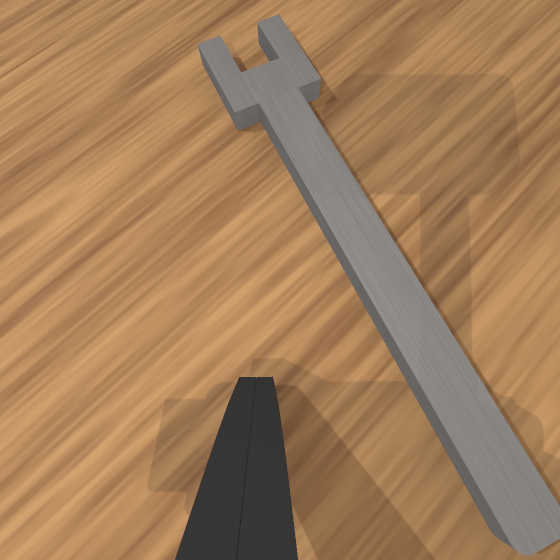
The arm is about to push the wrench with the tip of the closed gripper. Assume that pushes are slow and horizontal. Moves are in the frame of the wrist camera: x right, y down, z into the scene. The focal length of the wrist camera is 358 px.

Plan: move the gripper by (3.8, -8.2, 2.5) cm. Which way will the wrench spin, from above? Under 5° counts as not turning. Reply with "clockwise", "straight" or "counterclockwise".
straight
